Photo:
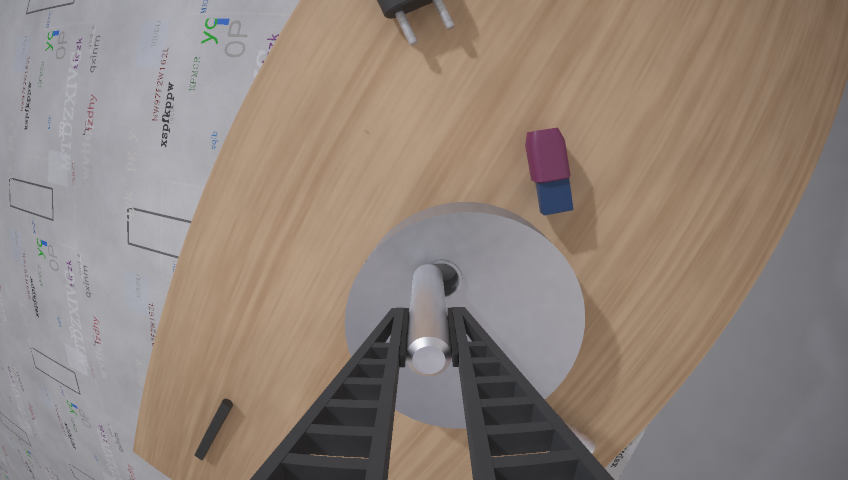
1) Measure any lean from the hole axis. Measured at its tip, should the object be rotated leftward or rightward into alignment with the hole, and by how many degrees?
Rightward, 3°
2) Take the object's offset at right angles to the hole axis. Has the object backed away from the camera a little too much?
No
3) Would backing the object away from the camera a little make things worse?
No
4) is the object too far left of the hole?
yes
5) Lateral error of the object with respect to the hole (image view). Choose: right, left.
Left
